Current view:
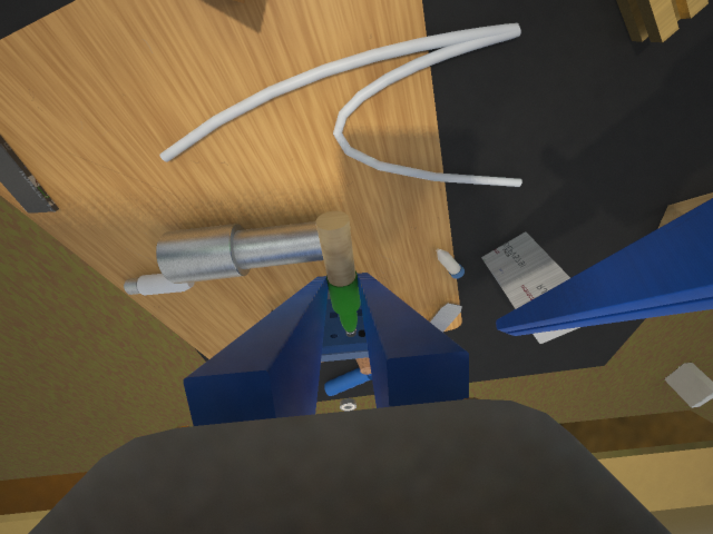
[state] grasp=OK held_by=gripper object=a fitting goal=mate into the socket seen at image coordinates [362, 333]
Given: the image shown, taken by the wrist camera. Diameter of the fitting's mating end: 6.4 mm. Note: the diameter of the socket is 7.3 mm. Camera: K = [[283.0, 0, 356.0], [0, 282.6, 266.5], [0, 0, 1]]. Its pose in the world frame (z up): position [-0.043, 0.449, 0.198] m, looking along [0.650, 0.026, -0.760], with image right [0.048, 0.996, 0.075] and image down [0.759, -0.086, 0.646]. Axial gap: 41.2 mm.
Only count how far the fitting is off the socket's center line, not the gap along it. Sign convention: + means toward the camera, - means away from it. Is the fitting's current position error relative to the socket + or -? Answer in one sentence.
The error is +.
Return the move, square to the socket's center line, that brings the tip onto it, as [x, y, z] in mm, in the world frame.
[0.0, 8.3, -29.1]
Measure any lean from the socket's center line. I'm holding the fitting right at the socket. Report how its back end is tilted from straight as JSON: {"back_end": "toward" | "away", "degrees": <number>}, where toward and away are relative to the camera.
{"back_end": "toward", "degrees": 3}
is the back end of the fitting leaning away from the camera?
no
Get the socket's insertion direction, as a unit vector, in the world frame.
[1.00, 0.00, 0.00]
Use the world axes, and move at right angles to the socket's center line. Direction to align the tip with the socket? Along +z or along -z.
-z
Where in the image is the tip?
(351, 333)
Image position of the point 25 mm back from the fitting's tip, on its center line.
(347, 308)
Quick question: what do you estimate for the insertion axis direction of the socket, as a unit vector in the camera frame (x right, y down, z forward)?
[0.05, 0.76, 0.65]
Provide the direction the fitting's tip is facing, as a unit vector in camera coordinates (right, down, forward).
[0.08, 0.72, 0.68]
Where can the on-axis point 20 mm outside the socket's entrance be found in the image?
(361, 317)
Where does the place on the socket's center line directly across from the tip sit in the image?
(360, 297)
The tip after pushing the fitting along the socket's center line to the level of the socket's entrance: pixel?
(354, 367)
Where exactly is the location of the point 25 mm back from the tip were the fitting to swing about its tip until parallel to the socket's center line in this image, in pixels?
(348, 306)
